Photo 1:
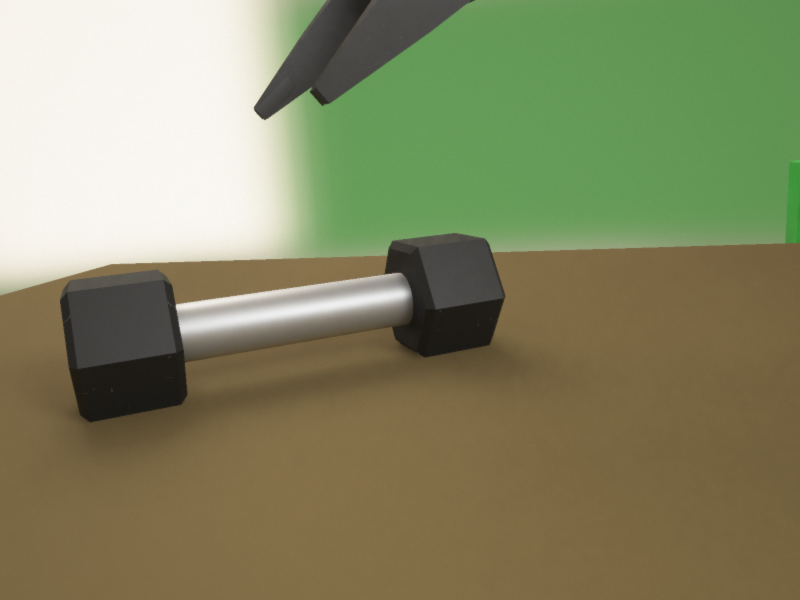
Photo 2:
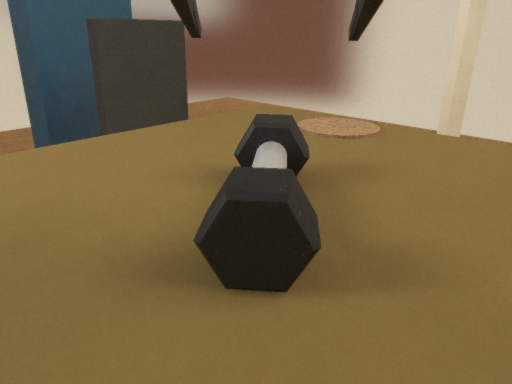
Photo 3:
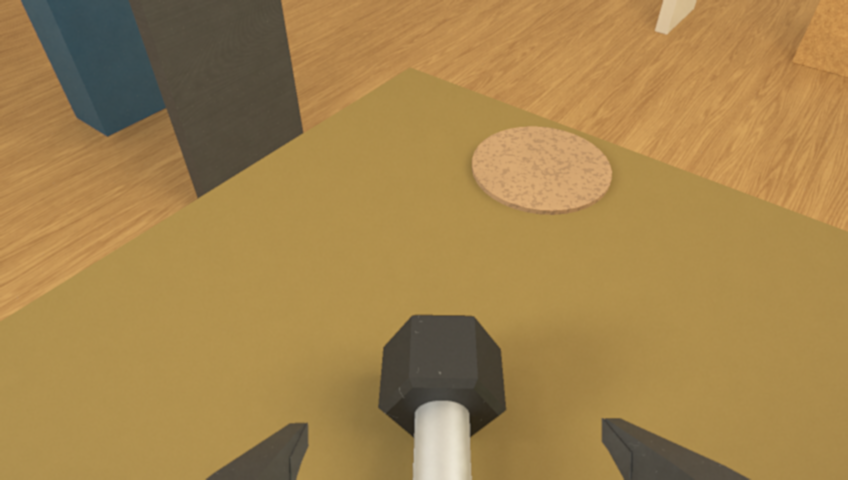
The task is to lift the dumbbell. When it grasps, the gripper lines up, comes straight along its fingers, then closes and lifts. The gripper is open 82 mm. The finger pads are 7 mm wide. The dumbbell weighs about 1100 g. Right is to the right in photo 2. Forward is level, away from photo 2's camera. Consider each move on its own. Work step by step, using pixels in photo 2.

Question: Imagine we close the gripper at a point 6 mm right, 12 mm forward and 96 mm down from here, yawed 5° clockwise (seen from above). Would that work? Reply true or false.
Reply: Open fingertips: (218, 183) and (340, 191)
Their height above the table: 16 mm
Way in: clear.
The fingers overlap it by 37 mm from their tips.
Width at the pads: 28 mm
Once gripped, the pads press on it head-on.
Weight: about 1100 g
Center of mass: (267, 179)
The pads can hold that.
Answer: true

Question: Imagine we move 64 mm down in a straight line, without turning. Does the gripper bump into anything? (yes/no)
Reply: Path of the gripper's tip: (274, 35) to (270, 147)
Height above the table: 112 mm to 48 mm
Nothing is in the way.
Answer: no

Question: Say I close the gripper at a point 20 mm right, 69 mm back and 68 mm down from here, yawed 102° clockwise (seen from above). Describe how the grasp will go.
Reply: Open fingertips: (305, 233) and (327, 167)
Their height above the table: 44 mm
Way in: clear.
The fingers overlap it by 13 mm from their tips.
They meet a corner or a slope.
That's too steep for friction to hold.
Answer: It slips out of the fingers as they lift.

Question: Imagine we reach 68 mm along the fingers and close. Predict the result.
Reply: Open fingertips: (215, 98) and (330, 100)
Their height above the table: 68 mm
Way in: clear.
Between the pads: nothing. They close 24 mm short of it.
Answer: The fingers miss it, and close on air.

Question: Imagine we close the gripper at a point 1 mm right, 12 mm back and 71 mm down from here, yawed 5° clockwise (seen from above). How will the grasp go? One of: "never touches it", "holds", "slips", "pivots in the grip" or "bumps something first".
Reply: Open fingertips: (204, 160) and (342, 167)
Their height above the table: 41 mm
Way in: clear.
Between the pads: nothing. They close 1 mm to the side of it.
Answer: never touches it
